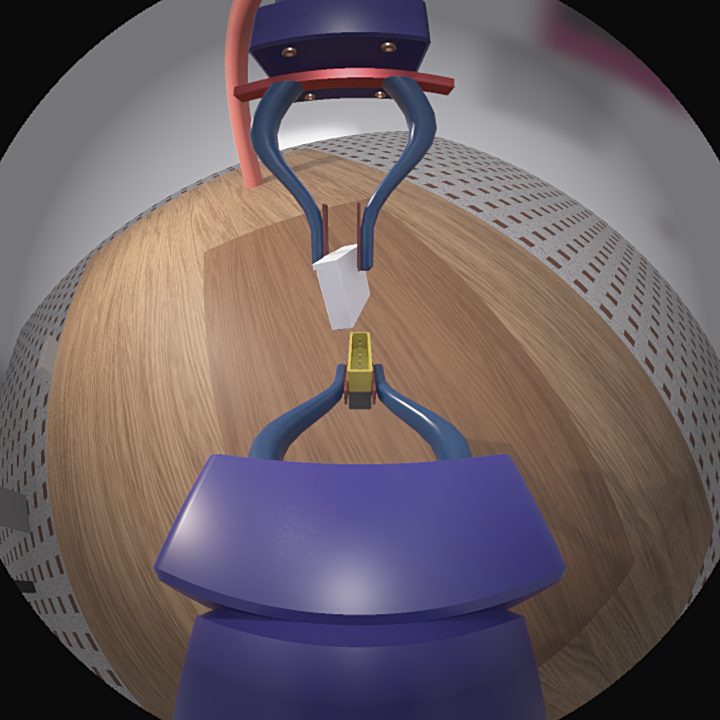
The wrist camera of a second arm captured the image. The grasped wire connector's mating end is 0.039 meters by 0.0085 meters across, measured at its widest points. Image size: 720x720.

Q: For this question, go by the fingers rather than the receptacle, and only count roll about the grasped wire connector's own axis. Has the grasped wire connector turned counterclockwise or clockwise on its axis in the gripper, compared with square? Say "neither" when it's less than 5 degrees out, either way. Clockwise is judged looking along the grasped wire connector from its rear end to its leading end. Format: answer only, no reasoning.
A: clockwise
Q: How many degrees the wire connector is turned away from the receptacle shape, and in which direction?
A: 12° clockwise
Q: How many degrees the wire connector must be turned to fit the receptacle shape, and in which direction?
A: 12° counterclockwise
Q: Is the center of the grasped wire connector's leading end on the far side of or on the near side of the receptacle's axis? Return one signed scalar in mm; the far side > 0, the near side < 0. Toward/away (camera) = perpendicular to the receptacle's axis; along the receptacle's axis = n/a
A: -10.5
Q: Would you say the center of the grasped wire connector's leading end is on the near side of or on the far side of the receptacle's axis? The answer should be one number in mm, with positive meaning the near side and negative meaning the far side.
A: 10.5
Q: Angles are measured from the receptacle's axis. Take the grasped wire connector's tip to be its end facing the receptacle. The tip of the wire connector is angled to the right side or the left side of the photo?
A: It is angled to the right side.
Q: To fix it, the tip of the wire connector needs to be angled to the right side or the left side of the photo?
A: It needs to be angled to the left side.
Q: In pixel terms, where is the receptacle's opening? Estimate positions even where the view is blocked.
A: (359, 349)
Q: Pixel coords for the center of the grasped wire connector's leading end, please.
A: (353, 309)
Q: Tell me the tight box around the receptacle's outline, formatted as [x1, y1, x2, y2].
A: [350, 333, 369, 369]
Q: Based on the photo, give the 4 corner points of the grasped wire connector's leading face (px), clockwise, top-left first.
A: (354, 296), (370, 294), (353, 328), (331, 330)
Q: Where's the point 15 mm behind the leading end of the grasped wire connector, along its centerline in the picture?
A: (346, 277)
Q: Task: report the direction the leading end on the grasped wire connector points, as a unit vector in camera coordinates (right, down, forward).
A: [0.20, 0.83, 0.51]
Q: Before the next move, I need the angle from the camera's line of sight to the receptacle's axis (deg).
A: 62 degrees
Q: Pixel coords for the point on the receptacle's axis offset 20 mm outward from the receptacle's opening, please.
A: (359, 313)
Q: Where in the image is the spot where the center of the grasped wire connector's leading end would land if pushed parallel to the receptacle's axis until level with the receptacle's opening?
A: (354, 359)
